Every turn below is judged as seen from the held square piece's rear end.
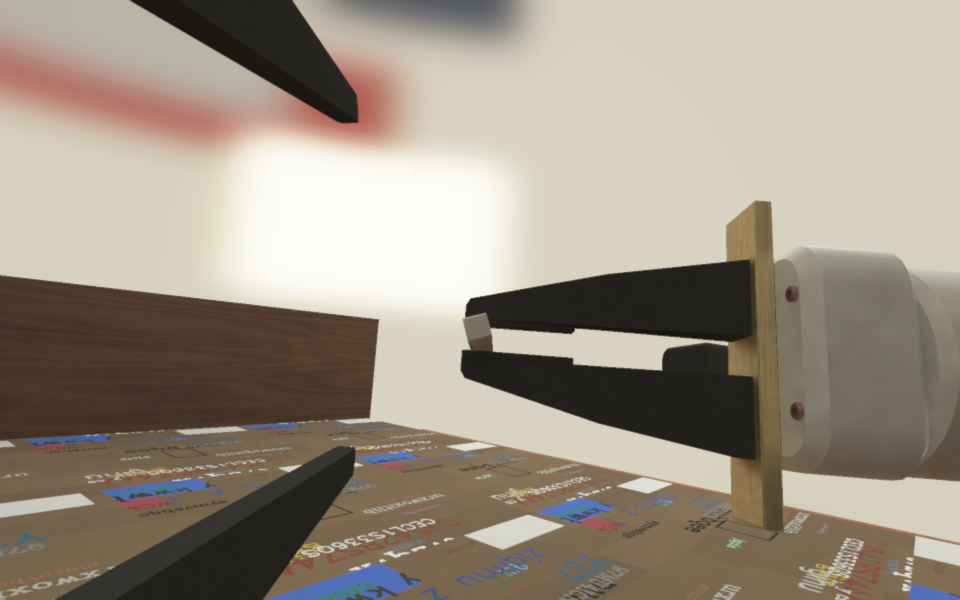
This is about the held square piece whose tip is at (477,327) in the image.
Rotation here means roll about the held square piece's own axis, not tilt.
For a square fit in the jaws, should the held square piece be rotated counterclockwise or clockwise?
Counterclockwise
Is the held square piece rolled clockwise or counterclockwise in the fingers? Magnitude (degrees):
Clockwise, 18°
